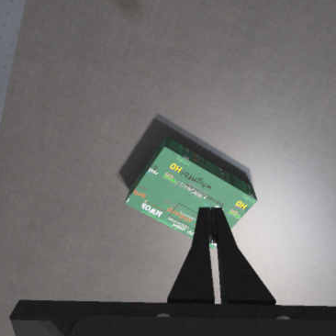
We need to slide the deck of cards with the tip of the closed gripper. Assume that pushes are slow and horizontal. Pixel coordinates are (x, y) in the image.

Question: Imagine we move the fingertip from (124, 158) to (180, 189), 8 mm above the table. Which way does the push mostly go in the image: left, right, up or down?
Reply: right

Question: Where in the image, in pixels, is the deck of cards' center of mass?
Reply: (190, 195)

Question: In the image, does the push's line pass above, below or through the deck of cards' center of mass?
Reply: Through it

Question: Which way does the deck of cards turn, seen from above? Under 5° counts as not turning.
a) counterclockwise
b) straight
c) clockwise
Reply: b
